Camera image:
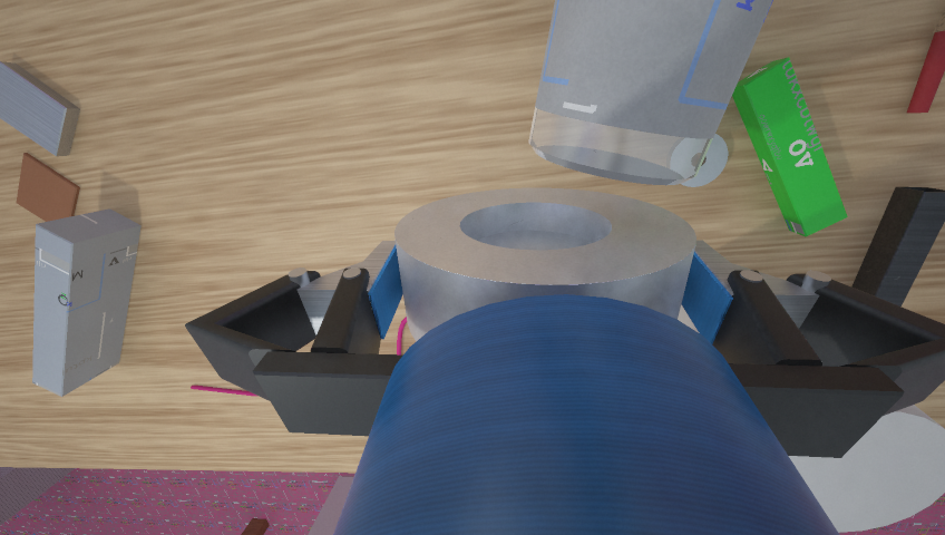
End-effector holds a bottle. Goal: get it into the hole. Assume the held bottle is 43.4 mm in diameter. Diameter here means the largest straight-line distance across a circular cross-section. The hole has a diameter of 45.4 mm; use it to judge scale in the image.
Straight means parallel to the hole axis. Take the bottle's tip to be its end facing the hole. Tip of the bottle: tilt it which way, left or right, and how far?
10° to the right
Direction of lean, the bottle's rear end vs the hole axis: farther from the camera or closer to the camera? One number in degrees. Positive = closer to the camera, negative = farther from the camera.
+2
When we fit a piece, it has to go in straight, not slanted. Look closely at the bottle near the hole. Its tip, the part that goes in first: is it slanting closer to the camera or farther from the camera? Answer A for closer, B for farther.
B
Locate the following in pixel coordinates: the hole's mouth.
(533, 221)
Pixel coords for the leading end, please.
(606, 162)
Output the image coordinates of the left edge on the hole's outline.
(462, 218)
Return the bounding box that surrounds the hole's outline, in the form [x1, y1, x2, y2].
[459, 202, 611, 249]
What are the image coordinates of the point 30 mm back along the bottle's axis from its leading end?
(646, 29)
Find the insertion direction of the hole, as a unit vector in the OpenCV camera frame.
[0.03, 0.91, 0.42]
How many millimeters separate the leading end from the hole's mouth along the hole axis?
18 mm
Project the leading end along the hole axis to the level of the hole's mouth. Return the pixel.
(599, 225)
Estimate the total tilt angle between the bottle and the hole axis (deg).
10°
